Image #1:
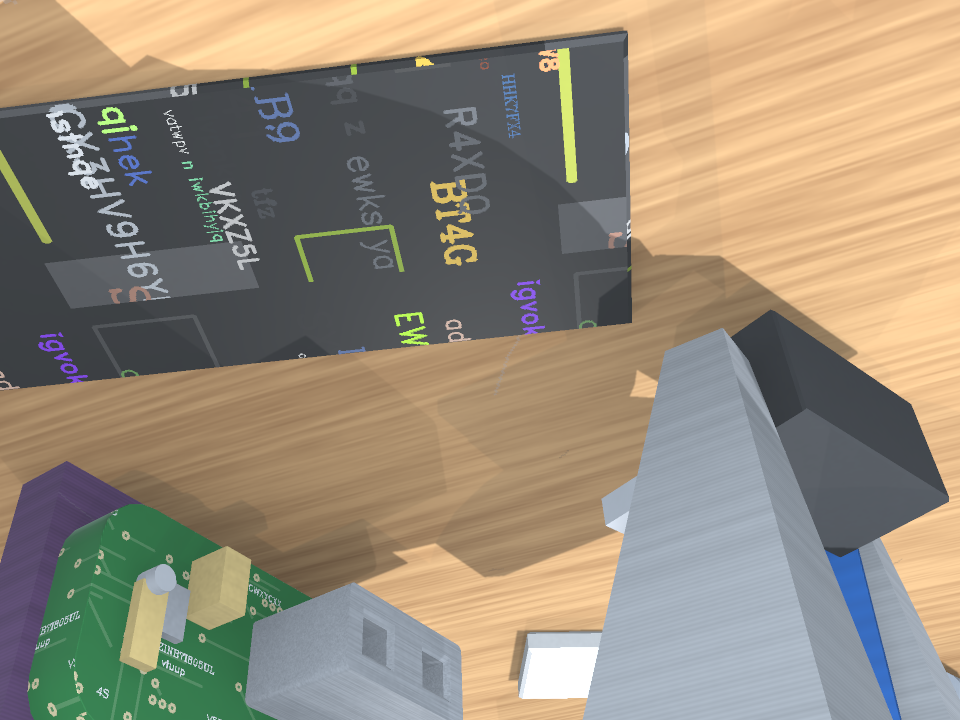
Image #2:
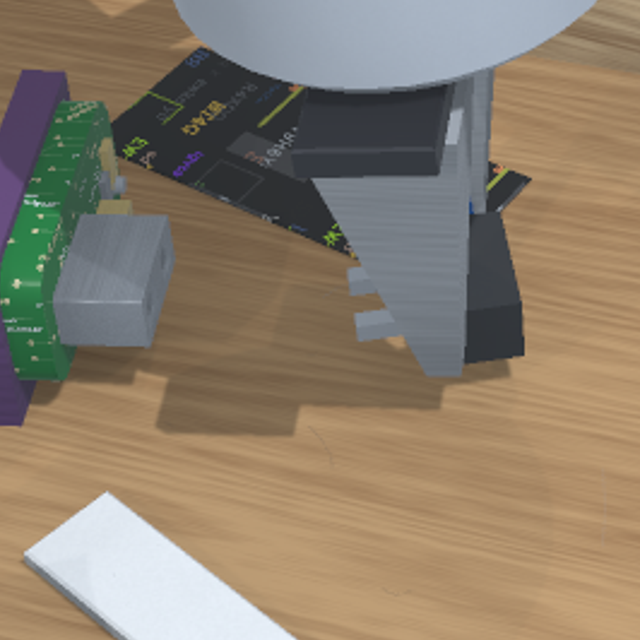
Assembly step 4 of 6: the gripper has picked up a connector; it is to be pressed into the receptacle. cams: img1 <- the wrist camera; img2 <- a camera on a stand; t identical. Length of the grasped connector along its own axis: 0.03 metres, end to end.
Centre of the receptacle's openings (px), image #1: (408, 656)
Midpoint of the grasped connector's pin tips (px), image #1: (650, 533)
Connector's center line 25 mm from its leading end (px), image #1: (827, 428)
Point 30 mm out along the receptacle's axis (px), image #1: (614, 582)
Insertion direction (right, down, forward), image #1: [-0.82, 0.40, 0.41]
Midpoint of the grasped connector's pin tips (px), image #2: (352, 304)
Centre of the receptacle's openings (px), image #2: (158, 280)
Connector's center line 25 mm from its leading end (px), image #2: (488, 285)
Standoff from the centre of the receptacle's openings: 35.5 mm
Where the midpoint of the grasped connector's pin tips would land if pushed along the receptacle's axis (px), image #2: (162, 299)
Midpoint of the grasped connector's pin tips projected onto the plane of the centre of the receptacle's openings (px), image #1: (409, 624)
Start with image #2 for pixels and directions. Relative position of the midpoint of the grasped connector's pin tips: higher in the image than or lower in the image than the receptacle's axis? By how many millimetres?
Lower, 3.3 mm
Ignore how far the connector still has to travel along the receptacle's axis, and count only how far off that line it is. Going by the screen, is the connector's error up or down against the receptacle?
The error is down on the screen.
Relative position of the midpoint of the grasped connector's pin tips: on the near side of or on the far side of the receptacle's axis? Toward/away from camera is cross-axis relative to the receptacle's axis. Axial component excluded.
Far side
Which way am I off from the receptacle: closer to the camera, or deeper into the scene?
Deeper into the scene.
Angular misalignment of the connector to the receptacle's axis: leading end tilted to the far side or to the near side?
Near side
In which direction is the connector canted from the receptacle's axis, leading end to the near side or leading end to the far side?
Near side
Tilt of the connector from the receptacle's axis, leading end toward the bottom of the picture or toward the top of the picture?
Down
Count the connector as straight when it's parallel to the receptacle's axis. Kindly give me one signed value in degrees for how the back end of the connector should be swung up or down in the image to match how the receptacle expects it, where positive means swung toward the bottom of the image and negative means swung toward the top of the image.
+9°
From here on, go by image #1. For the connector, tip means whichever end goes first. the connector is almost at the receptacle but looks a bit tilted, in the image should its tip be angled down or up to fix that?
its tip should be angled up.
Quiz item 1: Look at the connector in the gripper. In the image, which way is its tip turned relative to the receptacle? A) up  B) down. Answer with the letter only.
B
